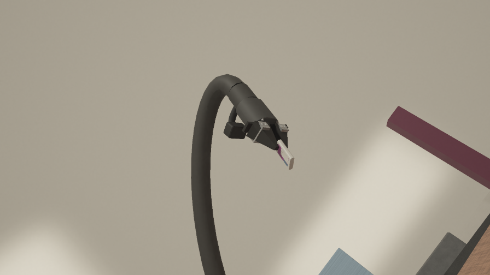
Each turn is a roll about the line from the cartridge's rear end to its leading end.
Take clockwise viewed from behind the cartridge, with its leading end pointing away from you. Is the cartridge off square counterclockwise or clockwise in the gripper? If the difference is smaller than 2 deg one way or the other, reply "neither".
clockwise
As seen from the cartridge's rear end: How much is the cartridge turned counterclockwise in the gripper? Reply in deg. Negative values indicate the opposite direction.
-30
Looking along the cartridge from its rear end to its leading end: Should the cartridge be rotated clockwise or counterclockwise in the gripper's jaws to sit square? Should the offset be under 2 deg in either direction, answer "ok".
counterclockwise
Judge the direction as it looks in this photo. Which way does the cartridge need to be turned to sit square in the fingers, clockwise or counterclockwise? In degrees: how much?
30 deg clockwise
